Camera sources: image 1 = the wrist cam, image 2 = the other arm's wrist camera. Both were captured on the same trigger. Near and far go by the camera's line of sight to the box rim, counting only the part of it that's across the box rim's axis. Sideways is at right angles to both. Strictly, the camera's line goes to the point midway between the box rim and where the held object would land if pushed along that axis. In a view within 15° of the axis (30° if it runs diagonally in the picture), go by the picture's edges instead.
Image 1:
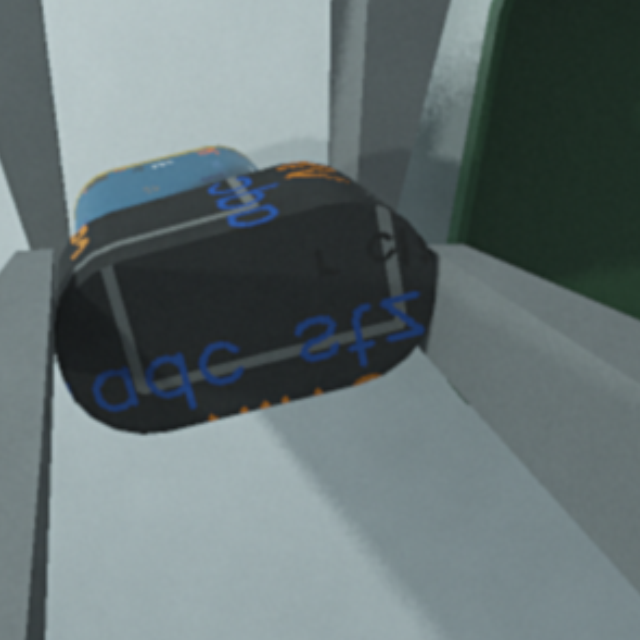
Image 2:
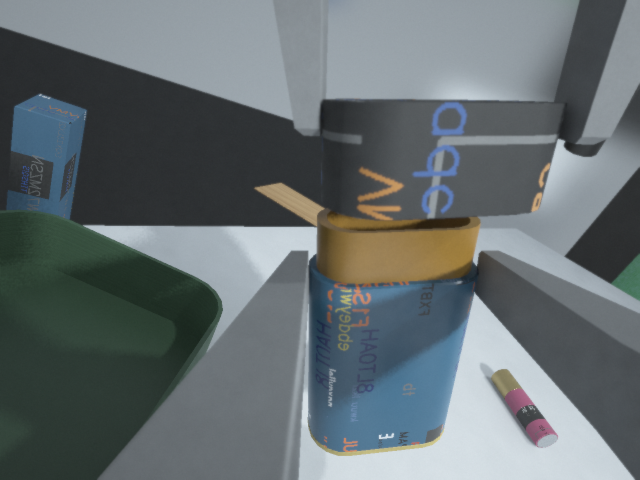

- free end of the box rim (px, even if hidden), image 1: x=223, y=332
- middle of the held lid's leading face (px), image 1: x=213, y=265
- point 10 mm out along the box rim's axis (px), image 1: x=232, y=354
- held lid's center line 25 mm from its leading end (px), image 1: x=241, y=322
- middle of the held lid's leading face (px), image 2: x=428, y=199
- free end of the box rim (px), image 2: x=397, y=216
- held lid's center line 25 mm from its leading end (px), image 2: x=441, y=104
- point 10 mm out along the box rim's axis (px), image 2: x=401, y=188
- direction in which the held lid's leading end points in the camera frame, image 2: [-0.01, 0.92, 0.40]
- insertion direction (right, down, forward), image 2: [-0.01, 0.91, 0.41]
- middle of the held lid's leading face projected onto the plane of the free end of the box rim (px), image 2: x=422, y=239
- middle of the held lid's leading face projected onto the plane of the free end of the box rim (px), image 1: x=202, y=245
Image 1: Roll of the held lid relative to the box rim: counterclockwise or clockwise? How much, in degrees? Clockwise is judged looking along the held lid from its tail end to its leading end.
counterclockwise, 2°
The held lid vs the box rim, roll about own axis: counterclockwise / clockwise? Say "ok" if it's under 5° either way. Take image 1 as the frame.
ok
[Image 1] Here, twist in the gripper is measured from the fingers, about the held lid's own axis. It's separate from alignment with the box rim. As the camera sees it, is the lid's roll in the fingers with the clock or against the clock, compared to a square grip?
against the clock
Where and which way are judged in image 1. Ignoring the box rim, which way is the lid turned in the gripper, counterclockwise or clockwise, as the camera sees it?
It's turned counterclockwise in the gripper.
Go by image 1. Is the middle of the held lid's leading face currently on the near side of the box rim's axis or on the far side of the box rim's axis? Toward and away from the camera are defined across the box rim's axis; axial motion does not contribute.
near side
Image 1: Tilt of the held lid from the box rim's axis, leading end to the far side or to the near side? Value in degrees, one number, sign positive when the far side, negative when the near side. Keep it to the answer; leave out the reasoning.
-1
